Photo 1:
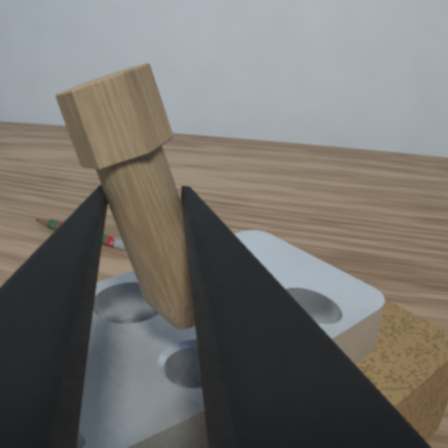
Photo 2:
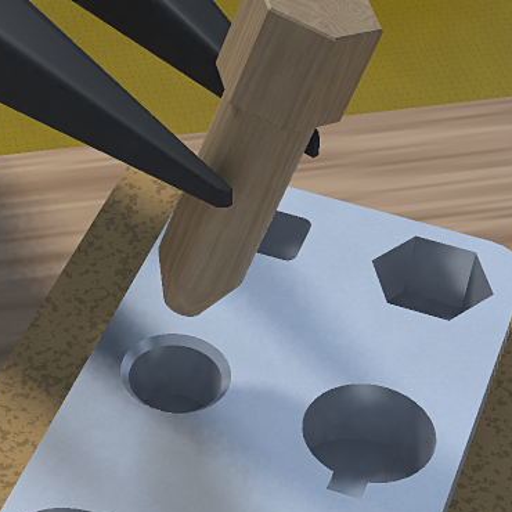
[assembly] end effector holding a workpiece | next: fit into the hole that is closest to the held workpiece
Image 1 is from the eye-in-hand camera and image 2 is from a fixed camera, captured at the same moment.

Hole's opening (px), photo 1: [195, 362]
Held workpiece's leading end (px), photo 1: [187, 321]
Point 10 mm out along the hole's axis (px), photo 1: [194, 340]
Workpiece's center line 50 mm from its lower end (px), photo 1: [137, 181]
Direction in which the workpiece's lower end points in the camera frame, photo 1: [0.31, 0.92, 0.23]
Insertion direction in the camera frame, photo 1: [0.05, 0.94, 0.34]
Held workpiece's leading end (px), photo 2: [183, 302]
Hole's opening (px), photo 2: [175, 372]
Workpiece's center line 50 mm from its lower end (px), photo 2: [261, 128]
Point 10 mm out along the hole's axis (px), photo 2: [178, 343]
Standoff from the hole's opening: 20.2 mm
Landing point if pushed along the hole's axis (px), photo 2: [177, 363]
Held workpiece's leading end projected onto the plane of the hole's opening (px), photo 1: [188, 367]
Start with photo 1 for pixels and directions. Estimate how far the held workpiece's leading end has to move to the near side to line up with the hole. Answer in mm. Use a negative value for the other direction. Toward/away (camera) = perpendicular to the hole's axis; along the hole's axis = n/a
-2.4
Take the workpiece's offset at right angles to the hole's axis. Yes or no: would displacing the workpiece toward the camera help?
No
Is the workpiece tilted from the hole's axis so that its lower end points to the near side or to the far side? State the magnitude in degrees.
Near side, 5°
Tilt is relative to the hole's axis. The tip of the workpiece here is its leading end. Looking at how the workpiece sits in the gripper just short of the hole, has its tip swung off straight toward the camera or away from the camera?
Its tip has swung 5° toward the camera.
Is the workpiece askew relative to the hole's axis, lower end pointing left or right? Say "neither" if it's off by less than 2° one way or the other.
Right
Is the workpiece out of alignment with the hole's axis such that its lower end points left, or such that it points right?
Right
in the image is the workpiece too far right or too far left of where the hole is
too far left
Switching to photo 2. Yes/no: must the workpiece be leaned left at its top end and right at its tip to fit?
yes
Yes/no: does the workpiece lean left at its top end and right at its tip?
no
